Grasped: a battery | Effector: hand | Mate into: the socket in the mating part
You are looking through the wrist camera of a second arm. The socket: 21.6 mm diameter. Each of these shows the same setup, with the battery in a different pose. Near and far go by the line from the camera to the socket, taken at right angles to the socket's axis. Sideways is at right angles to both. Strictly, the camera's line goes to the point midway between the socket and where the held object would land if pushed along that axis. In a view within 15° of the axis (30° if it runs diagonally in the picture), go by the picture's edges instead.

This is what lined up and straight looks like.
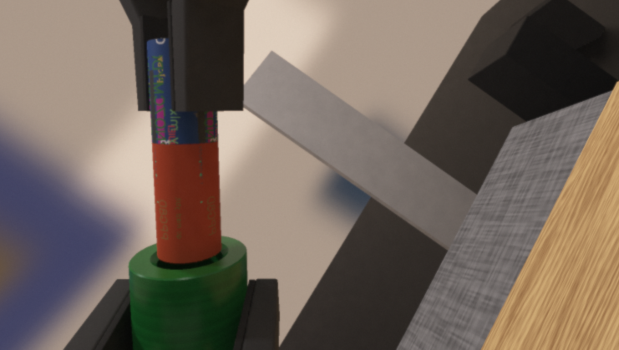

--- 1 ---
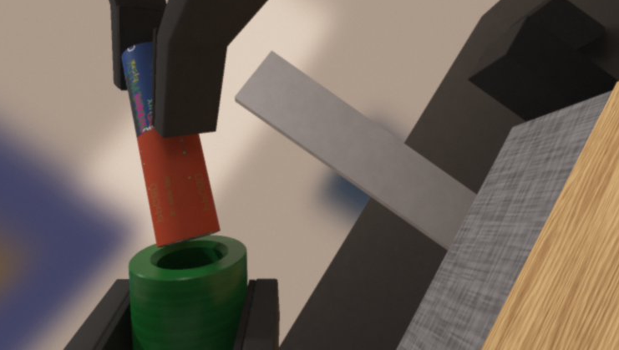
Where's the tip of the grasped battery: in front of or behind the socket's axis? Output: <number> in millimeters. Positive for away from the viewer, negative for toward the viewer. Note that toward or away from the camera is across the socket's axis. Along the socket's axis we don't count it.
-0.2

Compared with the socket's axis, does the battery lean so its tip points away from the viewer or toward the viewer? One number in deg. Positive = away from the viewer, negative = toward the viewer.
-21

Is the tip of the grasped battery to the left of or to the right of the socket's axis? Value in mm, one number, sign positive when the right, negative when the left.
0.0
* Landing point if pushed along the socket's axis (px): [190, 253]

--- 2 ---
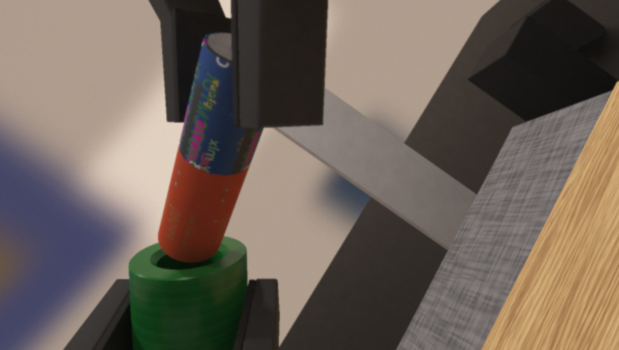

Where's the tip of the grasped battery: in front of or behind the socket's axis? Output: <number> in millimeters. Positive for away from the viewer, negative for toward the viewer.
-0.1

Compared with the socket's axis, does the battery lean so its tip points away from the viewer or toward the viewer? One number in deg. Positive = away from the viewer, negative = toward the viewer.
+32

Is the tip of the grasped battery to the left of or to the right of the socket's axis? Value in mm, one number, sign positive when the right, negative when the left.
+0.2
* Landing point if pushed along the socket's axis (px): [190, 253]

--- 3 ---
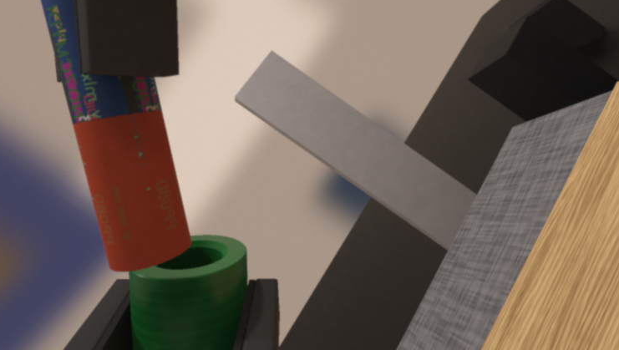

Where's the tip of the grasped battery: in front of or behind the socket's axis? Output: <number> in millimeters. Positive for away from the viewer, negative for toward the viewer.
-22.5

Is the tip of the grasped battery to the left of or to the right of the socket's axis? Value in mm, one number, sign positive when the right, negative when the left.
-10.8
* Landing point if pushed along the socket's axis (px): [154, 288]

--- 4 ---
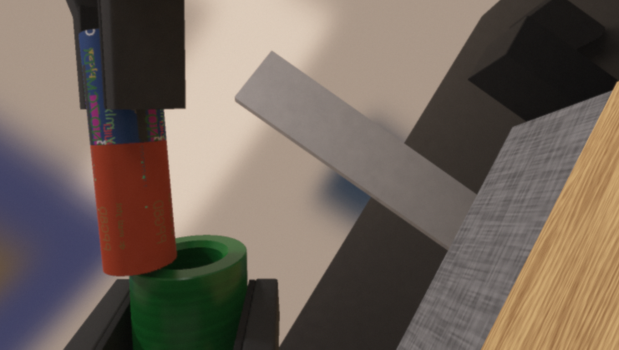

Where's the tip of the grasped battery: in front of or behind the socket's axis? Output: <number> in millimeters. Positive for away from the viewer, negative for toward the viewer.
-5.7

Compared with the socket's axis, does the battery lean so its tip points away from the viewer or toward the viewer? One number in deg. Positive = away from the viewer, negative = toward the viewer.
-3

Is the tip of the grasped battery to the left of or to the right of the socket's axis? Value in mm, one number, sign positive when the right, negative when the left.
-15.0
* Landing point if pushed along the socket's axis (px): [141, 267]

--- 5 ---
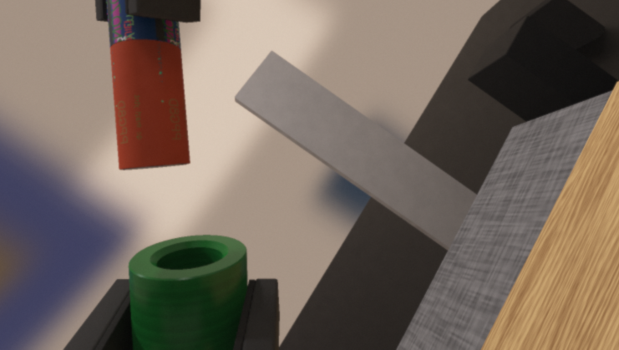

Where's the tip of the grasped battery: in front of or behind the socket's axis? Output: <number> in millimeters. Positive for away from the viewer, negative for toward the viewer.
-2.4

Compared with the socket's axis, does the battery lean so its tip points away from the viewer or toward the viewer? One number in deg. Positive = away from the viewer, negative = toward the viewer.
-9

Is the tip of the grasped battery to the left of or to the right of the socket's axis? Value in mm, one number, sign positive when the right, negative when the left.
-9.5
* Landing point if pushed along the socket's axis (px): [160, 260]

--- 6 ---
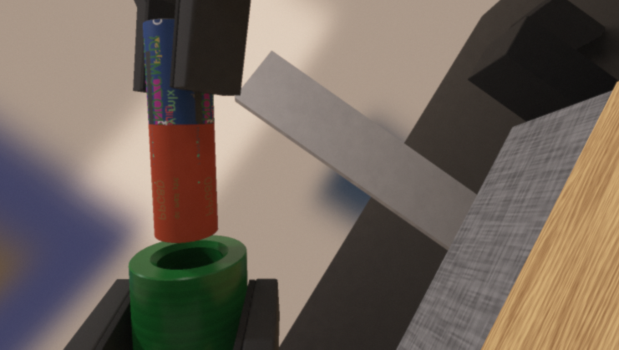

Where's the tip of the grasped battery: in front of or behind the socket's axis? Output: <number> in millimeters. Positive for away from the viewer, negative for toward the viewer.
+2.6

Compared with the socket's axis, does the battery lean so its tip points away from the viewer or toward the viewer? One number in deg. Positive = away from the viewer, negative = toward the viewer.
+1

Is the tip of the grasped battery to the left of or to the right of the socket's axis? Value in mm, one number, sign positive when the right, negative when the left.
-0.8
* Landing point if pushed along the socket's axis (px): [187, 251]

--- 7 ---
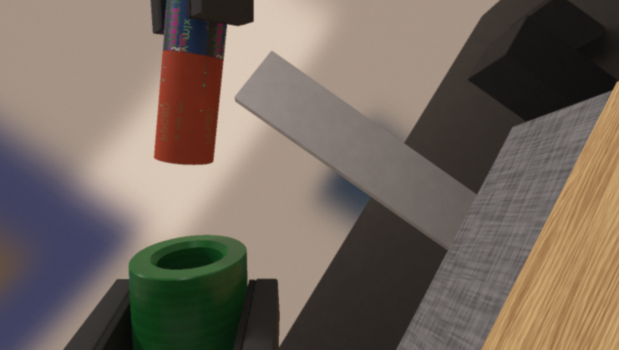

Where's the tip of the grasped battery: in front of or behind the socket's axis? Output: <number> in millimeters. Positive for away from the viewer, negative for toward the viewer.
+14.1

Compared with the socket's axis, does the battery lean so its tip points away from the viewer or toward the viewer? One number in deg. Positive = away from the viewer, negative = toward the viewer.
+3

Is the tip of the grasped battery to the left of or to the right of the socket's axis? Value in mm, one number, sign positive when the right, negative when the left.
-0.8
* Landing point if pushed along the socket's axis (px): [187, 240]
